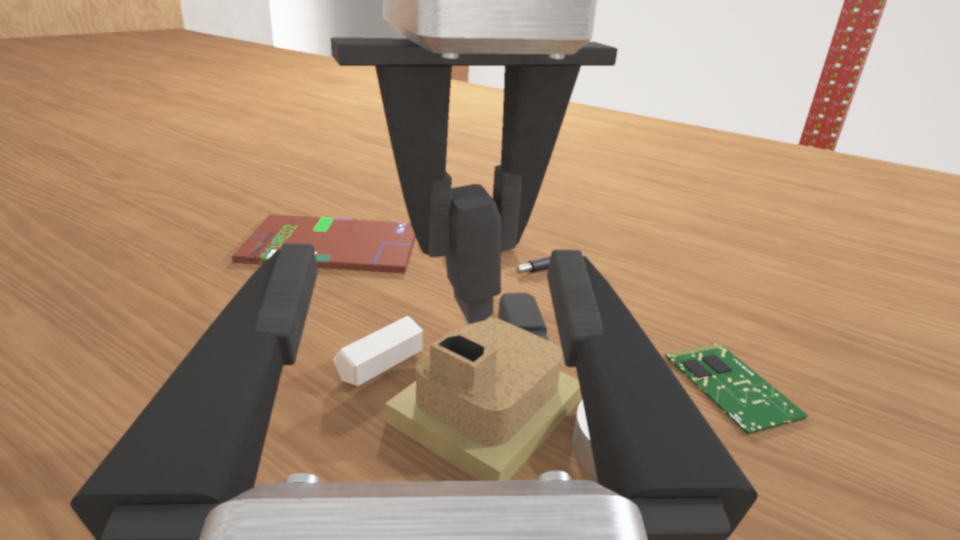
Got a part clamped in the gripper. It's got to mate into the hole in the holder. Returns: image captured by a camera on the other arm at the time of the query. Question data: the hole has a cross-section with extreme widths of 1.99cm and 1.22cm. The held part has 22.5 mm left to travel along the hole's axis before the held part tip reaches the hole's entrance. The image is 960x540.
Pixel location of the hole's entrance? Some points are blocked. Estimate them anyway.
(463, 347)
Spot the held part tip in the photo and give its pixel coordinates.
(474, 307)
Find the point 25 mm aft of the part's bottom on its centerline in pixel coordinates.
(472, 257)
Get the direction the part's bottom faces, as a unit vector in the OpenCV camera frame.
[0.03, 0.82, 0.57]
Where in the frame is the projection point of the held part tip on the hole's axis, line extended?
(465, 303)
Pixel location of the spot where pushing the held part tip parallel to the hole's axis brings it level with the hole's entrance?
(471, 351)
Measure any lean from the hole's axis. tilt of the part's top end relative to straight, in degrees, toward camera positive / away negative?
+7°
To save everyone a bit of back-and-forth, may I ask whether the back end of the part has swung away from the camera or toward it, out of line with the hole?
Toward
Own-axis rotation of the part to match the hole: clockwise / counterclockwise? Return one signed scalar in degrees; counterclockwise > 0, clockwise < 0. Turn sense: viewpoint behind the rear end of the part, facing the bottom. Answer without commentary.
34
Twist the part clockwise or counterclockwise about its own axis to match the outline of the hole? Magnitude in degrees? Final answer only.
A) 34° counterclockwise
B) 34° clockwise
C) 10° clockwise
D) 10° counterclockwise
A
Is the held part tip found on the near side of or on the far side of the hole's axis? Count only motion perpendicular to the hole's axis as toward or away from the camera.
near side
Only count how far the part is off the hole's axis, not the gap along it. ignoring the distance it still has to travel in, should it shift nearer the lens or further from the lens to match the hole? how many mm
further from the lens, 3.0 mm
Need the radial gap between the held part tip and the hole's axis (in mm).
4.8
